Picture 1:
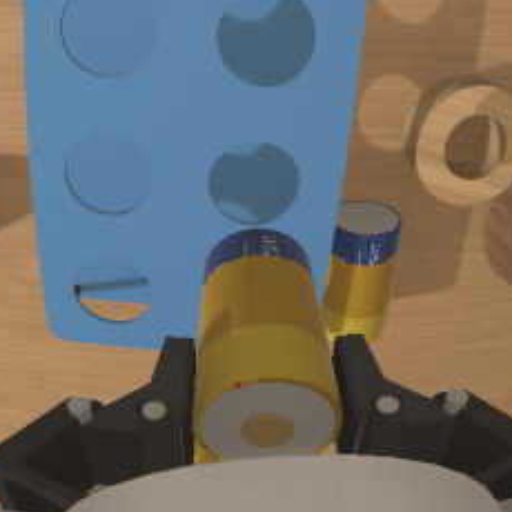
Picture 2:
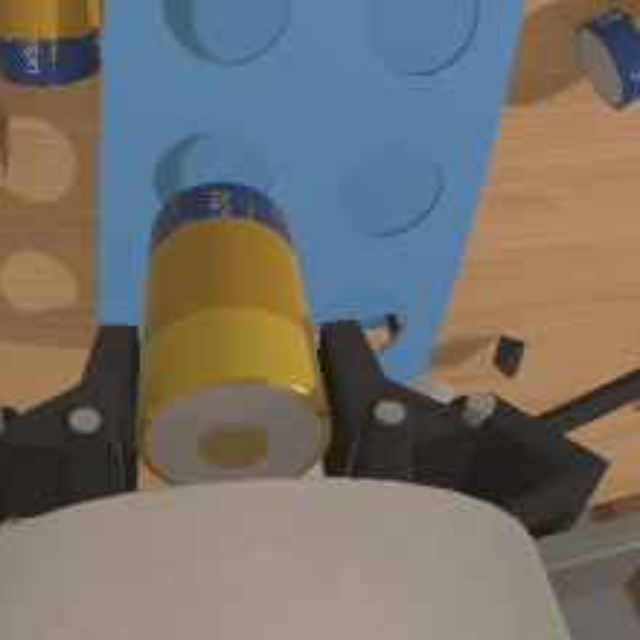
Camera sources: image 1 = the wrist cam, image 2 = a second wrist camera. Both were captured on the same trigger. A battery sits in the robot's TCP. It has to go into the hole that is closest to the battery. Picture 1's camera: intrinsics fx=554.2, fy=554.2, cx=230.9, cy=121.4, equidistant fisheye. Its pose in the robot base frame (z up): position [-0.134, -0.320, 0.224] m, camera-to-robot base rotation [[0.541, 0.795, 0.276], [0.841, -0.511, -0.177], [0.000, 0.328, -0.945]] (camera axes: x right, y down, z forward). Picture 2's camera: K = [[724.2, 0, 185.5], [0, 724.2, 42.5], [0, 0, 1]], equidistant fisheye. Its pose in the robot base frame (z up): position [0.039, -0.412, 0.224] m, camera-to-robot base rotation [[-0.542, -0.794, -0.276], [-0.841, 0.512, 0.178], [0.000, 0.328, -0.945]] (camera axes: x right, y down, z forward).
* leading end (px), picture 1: [257, 273]
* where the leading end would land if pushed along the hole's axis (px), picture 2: [213, 155]
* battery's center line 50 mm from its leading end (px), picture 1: [265, 393]
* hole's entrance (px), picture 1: [254, 184]

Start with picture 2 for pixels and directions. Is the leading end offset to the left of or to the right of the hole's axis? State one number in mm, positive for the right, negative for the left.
1.4

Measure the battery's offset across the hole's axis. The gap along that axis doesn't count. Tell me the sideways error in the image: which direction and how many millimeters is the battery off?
Right, 1.4 mm

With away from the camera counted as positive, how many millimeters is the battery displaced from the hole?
-9.6 mm
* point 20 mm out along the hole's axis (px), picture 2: [213, 221]
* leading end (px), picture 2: [219, 241]
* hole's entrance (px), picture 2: [210, 184]
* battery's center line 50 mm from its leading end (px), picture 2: [230, 397]
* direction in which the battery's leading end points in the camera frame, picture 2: [0.00, -0.33, 0.94]
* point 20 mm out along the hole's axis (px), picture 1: [257, 210]
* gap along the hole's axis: 43.2 mm
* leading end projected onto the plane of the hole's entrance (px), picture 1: [252, 208]
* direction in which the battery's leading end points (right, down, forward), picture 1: [0.00, -0.33, 0.94]
